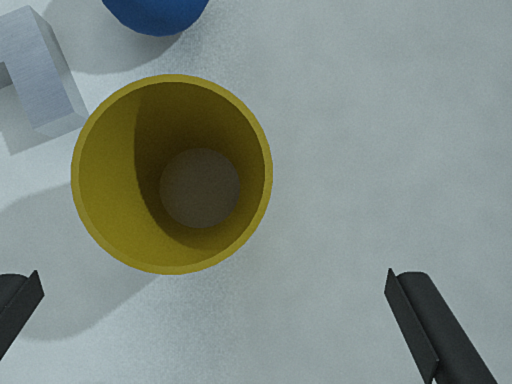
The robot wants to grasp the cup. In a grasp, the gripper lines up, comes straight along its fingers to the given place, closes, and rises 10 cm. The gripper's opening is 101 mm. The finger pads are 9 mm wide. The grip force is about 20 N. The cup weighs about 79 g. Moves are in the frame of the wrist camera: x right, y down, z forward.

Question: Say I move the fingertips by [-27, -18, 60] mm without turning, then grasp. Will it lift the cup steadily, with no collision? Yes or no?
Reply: Yes

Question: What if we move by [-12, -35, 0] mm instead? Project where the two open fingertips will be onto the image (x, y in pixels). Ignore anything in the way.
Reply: [1, 161] and [346, 161]

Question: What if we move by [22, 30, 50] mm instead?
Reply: [158, 327] and [399, 325]

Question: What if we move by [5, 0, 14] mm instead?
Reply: [78, 272] and [386, 271]

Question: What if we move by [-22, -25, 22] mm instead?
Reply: [11, 195] and [302, 195]
